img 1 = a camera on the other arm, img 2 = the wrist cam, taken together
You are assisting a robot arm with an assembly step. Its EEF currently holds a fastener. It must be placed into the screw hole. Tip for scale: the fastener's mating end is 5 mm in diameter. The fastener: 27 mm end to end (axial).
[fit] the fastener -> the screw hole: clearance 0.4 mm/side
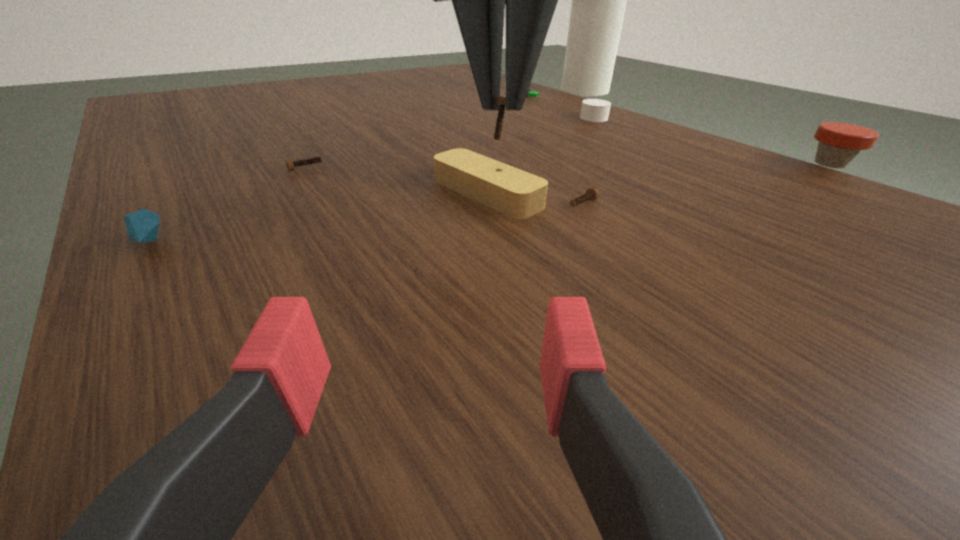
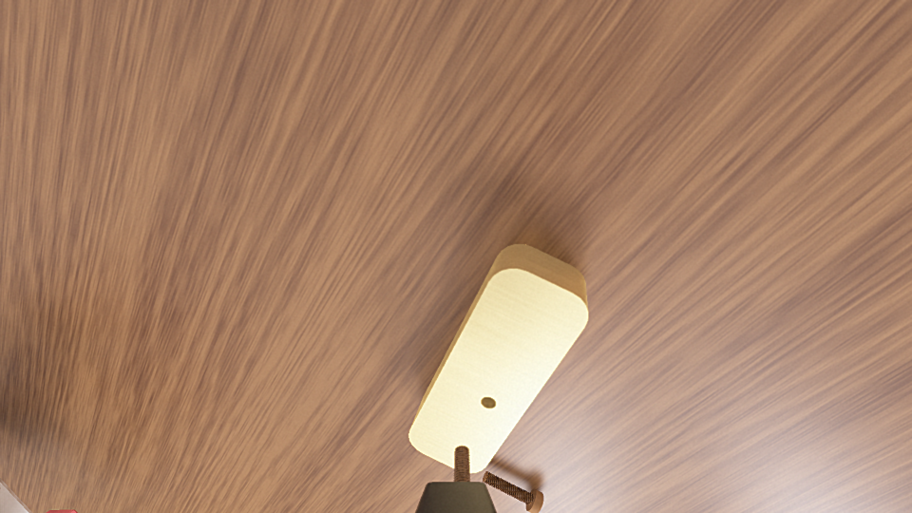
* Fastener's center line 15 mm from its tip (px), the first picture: (500, 116)
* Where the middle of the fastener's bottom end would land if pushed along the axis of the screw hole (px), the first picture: (495, 172)
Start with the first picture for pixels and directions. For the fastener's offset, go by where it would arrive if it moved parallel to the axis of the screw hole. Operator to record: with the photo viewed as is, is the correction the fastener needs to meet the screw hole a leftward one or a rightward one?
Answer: Rightward
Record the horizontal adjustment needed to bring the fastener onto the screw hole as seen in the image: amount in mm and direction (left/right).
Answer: 2.5 mm right
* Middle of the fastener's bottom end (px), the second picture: (462, 450)
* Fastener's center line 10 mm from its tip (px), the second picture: (462, 479)
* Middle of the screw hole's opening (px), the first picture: (498, 170)
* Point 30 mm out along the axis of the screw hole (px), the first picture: (501, 127)
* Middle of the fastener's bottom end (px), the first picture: (496, 139)
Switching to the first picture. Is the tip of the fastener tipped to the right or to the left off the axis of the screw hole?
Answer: Left
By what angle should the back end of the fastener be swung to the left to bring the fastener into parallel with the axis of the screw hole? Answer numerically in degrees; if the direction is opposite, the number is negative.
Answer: +6.9
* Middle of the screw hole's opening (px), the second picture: (488, 402)
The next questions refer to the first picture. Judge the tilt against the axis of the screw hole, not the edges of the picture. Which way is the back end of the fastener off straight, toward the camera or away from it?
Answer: Away from the camera, by 10.2°.
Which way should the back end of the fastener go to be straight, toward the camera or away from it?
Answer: Toward the camera, by 10.2°.
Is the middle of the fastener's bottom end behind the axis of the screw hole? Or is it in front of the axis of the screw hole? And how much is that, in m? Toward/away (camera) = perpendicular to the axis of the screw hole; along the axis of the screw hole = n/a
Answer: 0.0043 m in front
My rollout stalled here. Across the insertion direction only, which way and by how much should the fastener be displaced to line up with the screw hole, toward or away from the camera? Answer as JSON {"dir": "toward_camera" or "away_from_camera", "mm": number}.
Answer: {"dir": "away_from_camera", "mm": 4.3}
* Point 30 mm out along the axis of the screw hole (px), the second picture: (473, 474)
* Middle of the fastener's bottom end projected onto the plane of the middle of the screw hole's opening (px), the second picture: (475, 398)
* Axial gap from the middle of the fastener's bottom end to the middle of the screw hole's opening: 0.0230 m
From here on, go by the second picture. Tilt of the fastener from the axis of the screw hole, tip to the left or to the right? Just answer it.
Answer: Left
